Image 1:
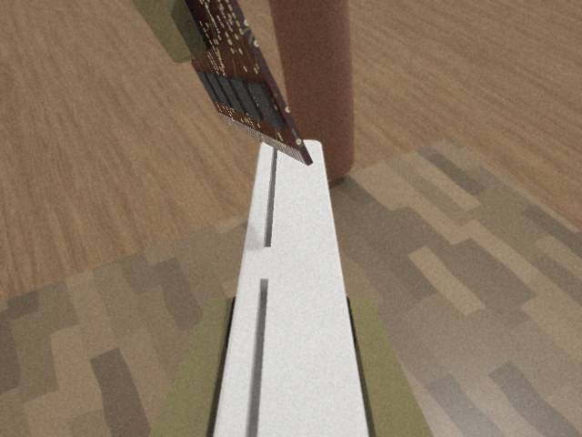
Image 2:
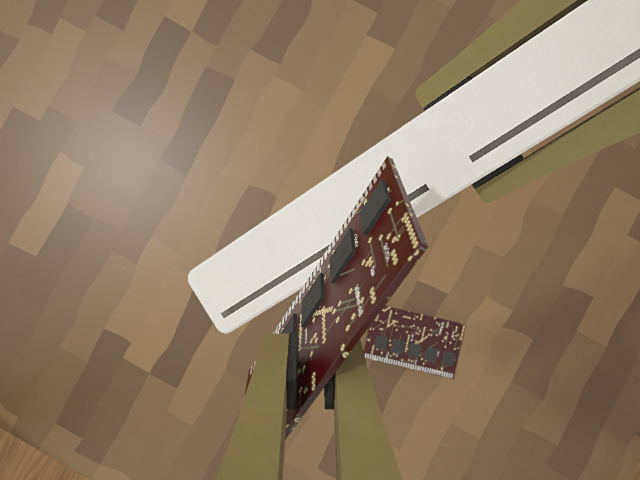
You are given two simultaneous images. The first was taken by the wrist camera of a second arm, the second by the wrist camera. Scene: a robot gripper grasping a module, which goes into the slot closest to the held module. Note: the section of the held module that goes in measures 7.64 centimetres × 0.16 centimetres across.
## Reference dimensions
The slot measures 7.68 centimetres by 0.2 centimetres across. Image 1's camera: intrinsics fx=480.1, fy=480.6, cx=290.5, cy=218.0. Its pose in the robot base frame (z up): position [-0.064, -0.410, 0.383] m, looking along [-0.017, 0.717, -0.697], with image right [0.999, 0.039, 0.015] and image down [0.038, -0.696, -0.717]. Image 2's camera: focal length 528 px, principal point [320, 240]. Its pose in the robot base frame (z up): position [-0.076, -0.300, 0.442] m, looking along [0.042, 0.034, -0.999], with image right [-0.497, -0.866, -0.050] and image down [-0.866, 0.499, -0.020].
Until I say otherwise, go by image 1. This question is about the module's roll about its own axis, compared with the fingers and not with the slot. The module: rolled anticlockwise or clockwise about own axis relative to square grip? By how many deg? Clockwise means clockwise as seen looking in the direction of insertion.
clockwise, 28 degrees

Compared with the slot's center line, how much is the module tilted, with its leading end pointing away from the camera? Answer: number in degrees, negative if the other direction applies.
1

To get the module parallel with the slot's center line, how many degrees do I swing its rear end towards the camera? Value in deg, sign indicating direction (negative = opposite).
-1

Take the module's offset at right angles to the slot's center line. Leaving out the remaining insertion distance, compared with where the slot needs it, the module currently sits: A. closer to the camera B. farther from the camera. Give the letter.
A

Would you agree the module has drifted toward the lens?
Yes

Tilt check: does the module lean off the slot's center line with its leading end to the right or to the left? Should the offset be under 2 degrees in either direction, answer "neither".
right

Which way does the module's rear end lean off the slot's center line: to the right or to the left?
left

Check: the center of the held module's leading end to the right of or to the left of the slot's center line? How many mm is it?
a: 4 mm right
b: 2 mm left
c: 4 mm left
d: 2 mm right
c

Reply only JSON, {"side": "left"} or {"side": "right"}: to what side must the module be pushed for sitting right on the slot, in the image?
{"side": "right"}

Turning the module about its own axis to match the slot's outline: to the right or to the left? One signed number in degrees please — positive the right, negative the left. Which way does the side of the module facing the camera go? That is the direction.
-25

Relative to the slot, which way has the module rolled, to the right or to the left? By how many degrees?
right, 25 degrees
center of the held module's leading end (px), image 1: [258, 137]
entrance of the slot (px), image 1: [272, 184]
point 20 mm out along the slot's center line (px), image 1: [270, 123]
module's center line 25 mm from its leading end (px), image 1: [217, 60]
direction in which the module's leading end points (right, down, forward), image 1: [0.42, 0.78, 0.47]
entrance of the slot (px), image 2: [317, 256]
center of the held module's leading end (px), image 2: [313, 275]
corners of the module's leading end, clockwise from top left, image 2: [383, 161], [389, 164], [256, 368], [251, 366]
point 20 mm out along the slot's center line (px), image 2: [296, 268]
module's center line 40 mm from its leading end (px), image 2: [312, 377]
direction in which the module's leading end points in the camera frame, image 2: [-0.01, -0.46, 0.89]
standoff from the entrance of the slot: 16 mm
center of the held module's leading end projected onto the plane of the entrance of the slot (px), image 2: [328, 264]
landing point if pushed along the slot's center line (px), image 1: [259, 186]
